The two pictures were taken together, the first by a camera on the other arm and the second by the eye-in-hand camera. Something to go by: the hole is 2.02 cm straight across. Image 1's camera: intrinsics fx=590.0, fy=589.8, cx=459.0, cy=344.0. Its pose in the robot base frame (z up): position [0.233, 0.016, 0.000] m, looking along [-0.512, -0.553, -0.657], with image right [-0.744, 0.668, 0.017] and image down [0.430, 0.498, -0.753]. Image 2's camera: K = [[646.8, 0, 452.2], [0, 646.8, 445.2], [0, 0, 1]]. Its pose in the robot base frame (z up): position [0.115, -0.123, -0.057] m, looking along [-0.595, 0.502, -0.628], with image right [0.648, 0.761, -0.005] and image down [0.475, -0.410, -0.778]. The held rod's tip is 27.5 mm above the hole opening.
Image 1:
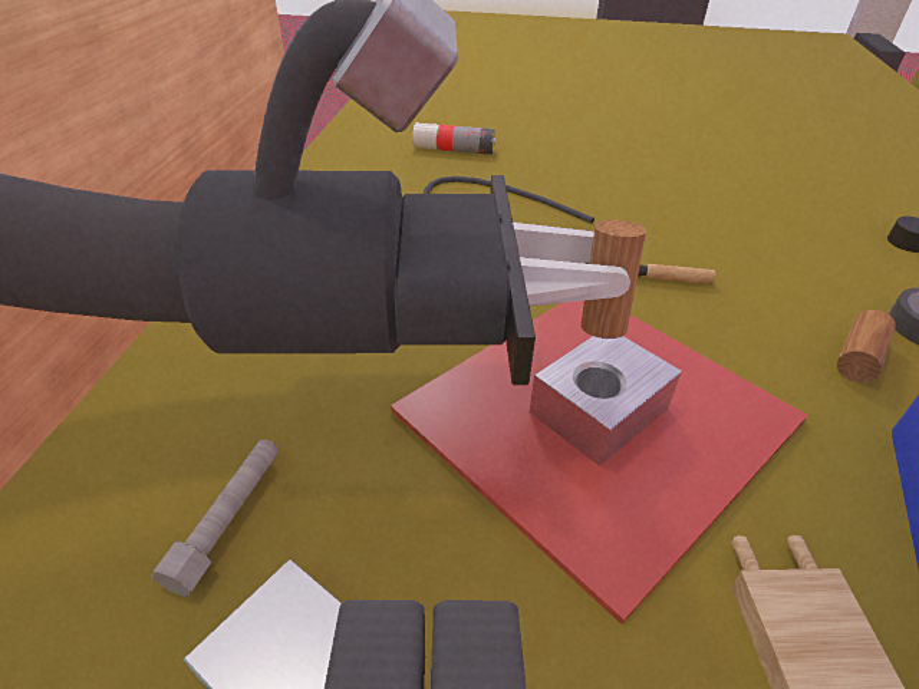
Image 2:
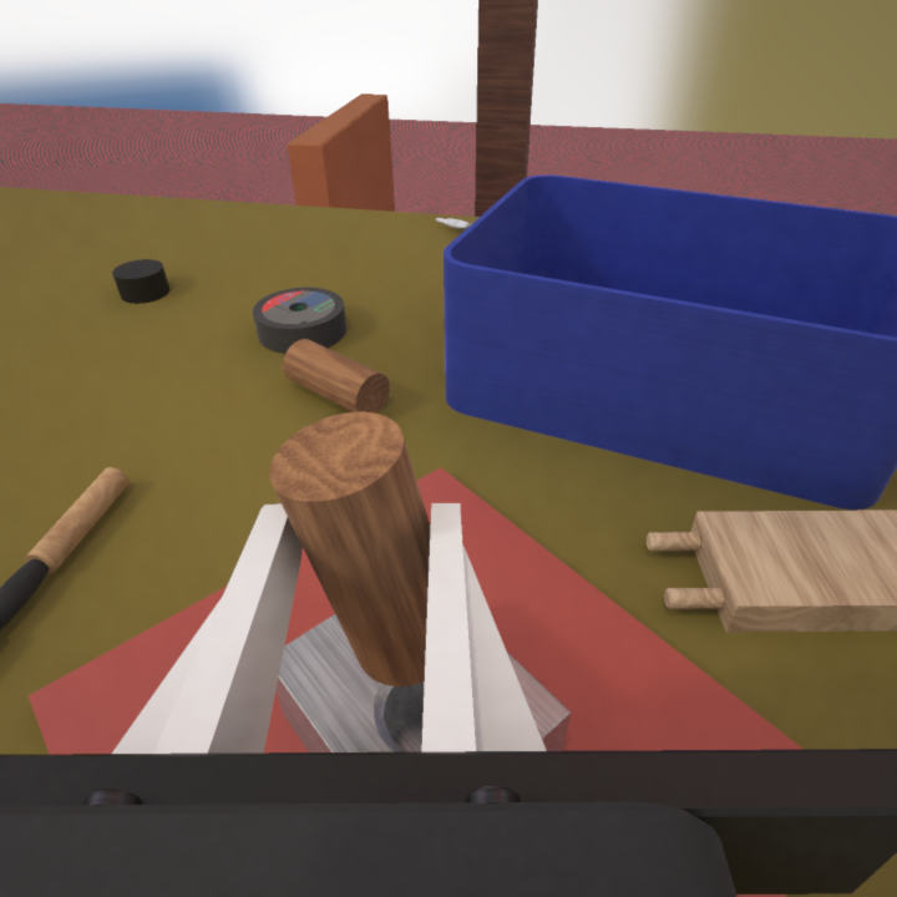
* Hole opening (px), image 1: x=599, y=379
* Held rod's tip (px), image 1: x=603, y=327
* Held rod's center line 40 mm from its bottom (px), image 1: x=618, y=237
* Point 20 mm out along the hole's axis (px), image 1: x=607, y=345
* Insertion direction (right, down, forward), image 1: [-0.02, 0.75, 0.66]
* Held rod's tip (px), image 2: x=408, y=637
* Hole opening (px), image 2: x=430, y=705
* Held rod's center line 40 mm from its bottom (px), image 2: x=344, y=474
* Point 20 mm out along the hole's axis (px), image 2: x=428, y=650
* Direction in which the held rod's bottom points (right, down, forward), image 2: [0.19, 0.77, 0.61]
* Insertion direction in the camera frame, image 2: [0.01, 0.78, 0.63]
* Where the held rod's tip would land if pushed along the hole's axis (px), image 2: x=414, y=715
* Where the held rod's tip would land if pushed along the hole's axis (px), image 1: x=593, y=374
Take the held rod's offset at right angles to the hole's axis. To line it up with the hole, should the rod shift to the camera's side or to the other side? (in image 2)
the other side
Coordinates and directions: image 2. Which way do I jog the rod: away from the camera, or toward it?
away
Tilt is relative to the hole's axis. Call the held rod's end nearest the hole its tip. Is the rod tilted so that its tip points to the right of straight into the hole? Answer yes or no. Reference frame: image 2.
yes
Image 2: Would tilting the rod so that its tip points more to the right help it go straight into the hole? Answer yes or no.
no
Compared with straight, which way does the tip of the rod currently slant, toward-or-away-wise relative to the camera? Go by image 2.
Toward the camera
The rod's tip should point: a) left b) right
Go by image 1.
a
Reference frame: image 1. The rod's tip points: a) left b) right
b
